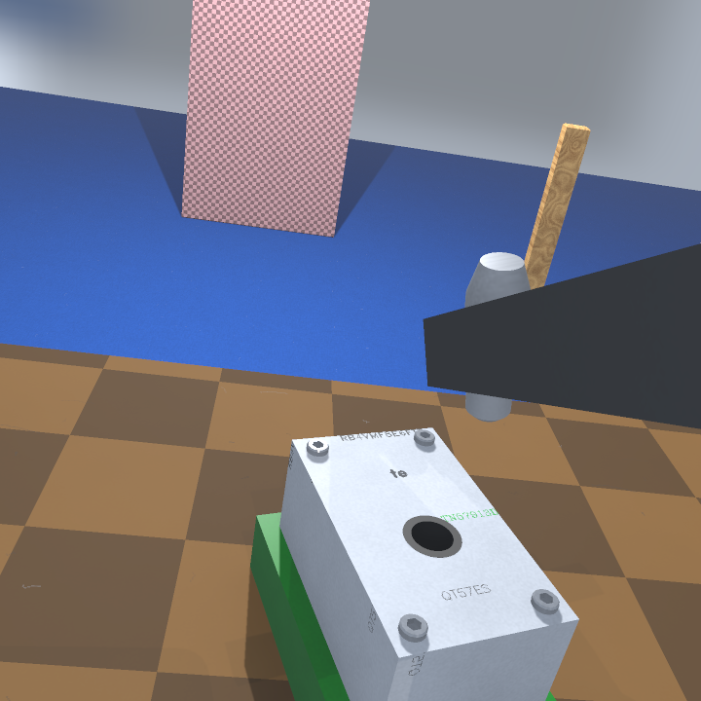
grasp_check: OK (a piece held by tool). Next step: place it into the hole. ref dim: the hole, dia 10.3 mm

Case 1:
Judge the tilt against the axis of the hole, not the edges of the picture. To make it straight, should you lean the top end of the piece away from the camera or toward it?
away

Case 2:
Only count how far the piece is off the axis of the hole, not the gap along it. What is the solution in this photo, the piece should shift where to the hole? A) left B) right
A

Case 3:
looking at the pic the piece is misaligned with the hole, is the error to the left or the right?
to the right

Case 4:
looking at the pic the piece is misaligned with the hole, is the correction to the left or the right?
to the left

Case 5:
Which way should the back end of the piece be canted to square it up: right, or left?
It should be canted right.

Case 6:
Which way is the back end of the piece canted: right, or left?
It's canted left.
